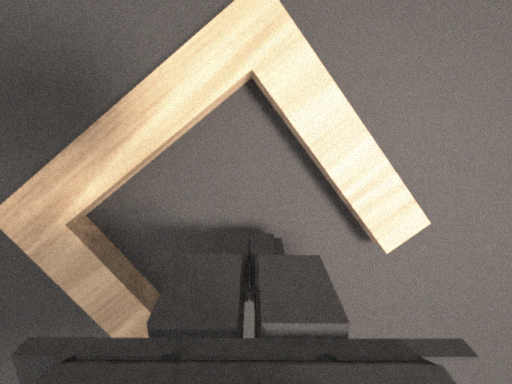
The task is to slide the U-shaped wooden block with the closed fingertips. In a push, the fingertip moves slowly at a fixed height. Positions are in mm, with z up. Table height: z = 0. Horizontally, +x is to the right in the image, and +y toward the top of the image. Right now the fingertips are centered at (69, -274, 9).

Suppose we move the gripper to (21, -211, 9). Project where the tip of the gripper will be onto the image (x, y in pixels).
(130, 110)

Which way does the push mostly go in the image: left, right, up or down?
up

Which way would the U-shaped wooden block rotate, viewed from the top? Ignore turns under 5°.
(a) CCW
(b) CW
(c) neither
c
